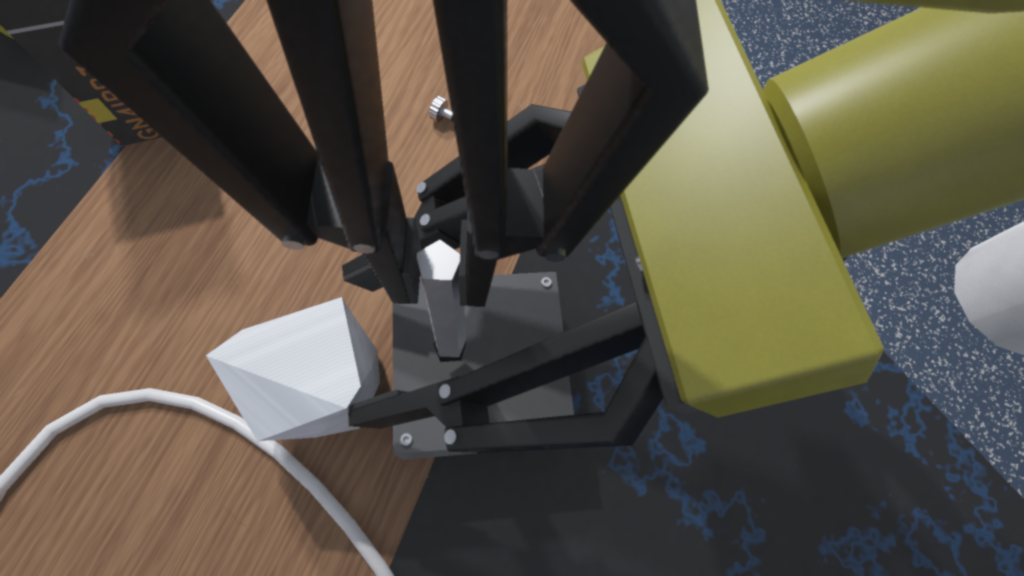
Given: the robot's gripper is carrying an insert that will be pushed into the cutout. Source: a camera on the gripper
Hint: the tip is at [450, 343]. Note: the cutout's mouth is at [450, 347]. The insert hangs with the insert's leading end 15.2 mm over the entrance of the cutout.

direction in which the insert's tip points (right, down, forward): [-0.07, 0.39, 0.92]
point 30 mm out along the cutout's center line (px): [447, 327]
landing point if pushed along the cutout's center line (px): [451, 352]
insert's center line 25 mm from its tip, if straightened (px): [447, 326]
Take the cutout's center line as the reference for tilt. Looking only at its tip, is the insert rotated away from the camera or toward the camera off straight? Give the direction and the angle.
Toward the camera, 2.1°
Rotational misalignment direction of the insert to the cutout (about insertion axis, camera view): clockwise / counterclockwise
clockwise
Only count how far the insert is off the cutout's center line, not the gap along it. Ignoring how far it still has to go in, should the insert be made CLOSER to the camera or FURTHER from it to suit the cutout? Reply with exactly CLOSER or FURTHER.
FURTHER
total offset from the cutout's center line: 2.6 mm
